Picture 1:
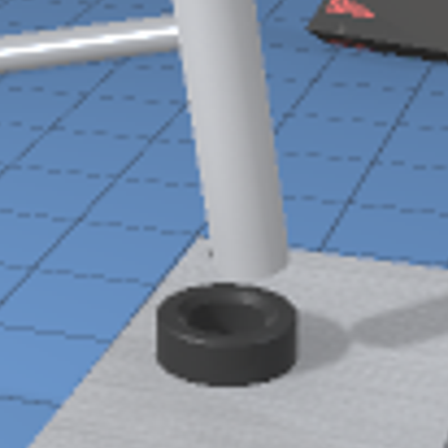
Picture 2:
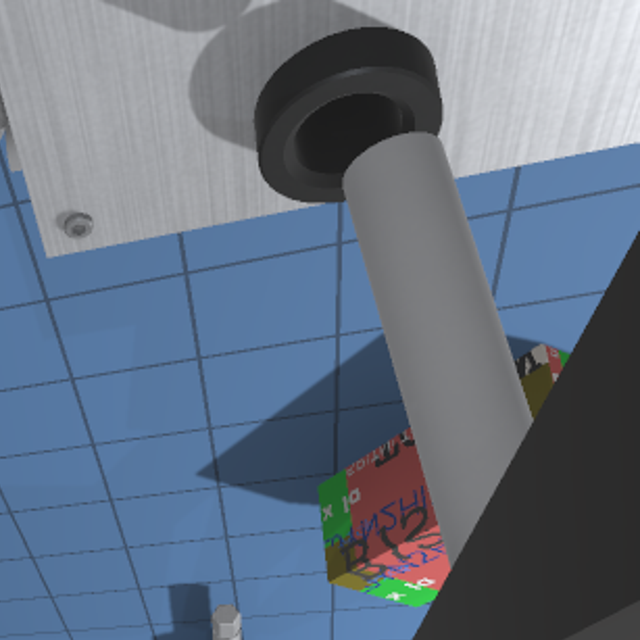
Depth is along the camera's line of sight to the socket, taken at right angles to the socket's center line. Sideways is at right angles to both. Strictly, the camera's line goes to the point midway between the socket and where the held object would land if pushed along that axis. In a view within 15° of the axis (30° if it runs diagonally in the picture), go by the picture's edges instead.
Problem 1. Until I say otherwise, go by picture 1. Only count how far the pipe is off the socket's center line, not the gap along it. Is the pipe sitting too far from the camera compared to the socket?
No
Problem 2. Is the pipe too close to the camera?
Yes.
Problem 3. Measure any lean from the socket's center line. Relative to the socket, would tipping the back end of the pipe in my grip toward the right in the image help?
Yes
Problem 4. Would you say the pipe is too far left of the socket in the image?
No
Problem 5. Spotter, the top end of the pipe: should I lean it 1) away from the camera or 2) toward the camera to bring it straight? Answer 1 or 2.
1
